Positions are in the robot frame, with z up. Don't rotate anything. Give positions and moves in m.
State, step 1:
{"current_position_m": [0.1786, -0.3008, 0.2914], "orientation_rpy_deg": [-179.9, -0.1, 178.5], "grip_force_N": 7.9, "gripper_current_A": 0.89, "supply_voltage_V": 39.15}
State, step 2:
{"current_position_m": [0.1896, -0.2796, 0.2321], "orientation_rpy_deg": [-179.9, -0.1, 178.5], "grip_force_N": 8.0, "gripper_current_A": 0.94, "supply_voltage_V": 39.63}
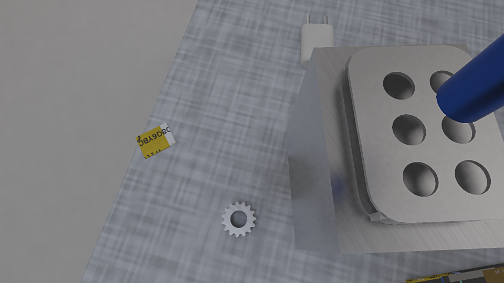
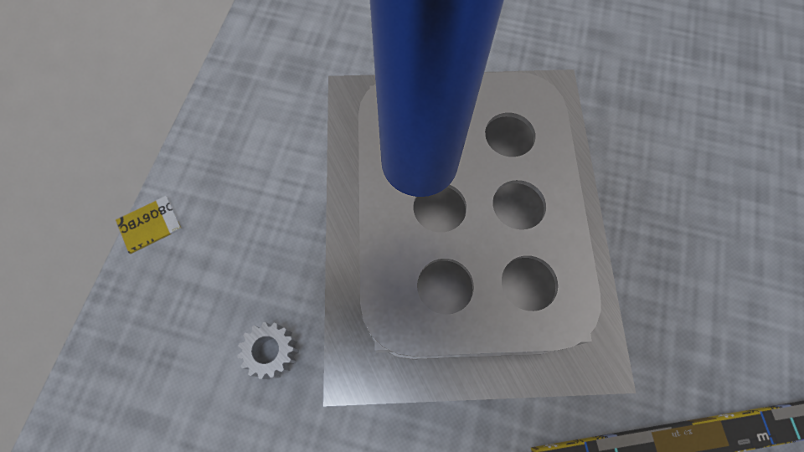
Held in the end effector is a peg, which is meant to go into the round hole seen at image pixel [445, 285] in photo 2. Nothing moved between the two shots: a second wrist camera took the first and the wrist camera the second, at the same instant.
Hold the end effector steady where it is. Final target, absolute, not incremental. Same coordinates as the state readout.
[0.1896, -0.2796, 0.2321]
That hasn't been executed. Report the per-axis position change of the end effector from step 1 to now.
[0.0110, 0.0212, -0.0593]
